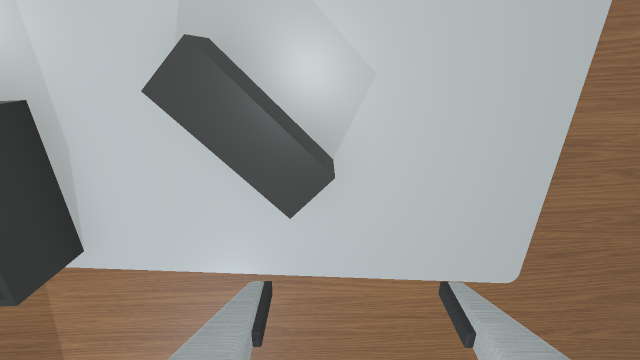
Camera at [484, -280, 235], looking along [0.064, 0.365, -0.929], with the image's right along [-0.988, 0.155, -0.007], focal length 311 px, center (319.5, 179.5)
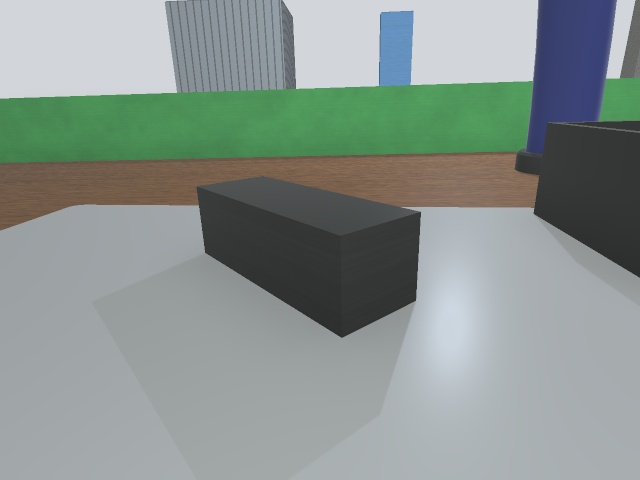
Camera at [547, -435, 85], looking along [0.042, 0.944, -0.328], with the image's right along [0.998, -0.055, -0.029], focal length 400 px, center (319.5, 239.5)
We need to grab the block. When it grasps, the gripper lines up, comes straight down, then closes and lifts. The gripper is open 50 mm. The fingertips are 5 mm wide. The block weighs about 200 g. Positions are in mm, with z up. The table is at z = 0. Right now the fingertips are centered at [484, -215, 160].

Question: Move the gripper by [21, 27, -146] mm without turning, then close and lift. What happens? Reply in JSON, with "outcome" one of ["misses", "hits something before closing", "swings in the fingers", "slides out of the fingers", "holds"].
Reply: {"outcome": "hits something before closing"}

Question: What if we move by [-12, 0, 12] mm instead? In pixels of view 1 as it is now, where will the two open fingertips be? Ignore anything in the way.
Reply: [309, 312] and [500, 313]

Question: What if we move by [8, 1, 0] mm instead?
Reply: [245, 291] and [410, 292]
